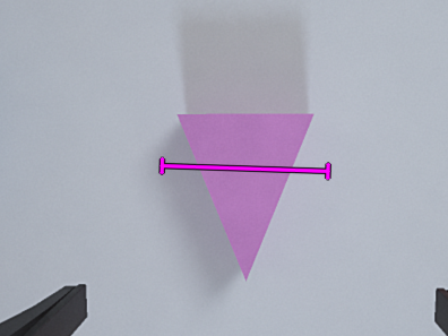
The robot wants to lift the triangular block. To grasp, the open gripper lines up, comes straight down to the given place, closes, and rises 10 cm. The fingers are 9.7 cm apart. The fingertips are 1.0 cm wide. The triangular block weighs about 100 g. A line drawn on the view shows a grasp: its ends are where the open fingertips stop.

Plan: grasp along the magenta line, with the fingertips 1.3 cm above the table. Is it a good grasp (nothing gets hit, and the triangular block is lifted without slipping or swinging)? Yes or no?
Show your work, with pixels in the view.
Open fingertips: (162, 165) and (328, 171)
Way in: clear.
The fingers overlap it by 2.1 cm from their tips.
Width at the pads: 5.1 cm
Once gripped, the pads press on it about 20° from head-on.
Weight: about 100 g
Center of mass: (246, 168), 0.1 cm horizontally from the middle of where it's gripped
The pads can hold that.
Answer: Yes
